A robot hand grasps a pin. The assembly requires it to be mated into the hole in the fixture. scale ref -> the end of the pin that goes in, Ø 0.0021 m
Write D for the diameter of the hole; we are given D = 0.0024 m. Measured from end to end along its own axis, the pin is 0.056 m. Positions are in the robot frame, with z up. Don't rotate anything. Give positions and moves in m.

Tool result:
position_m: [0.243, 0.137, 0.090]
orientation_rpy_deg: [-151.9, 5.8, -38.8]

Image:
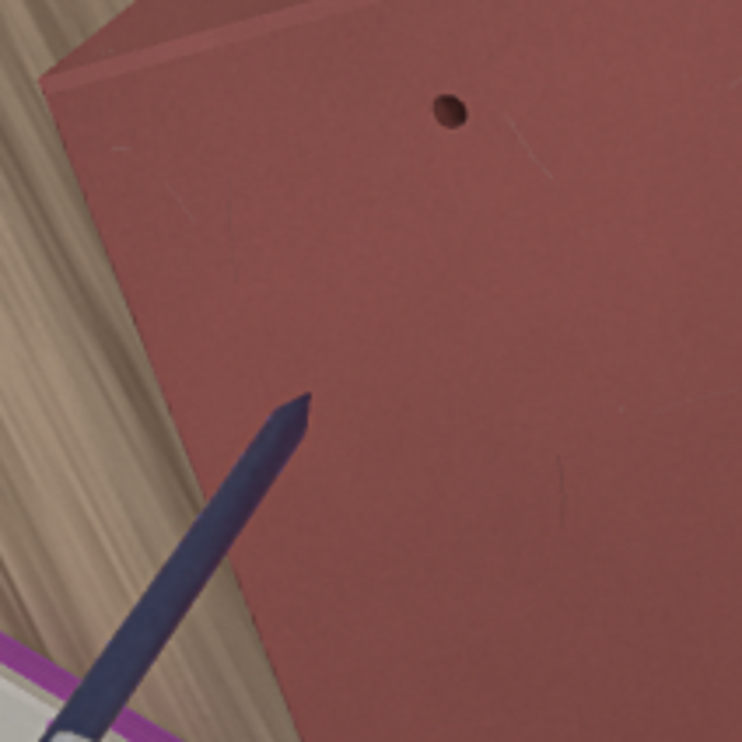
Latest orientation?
[-151.9, 5.8, -38.8]
